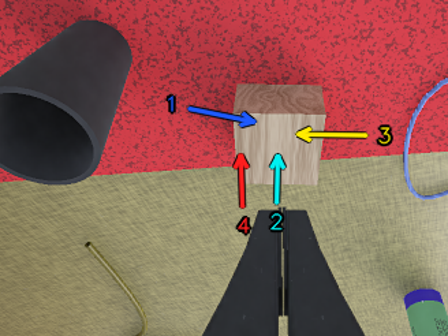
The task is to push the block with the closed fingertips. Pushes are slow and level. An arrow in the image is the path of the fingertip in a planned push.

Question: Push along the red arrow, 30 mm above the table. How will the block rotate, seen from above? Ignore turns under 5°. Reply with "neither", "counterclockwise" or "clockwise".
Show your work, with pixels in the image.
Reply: The push goes from (242, 206) to (240, 155).
In the image, it goes mostly up.
The center of mass is at (278, 135). Projected to the push's height, it's at (278, 146).
The push's line passes left of the center of mass.
Pushing up, left of the center of mass, turns it clockwise.
Answer: clockwise
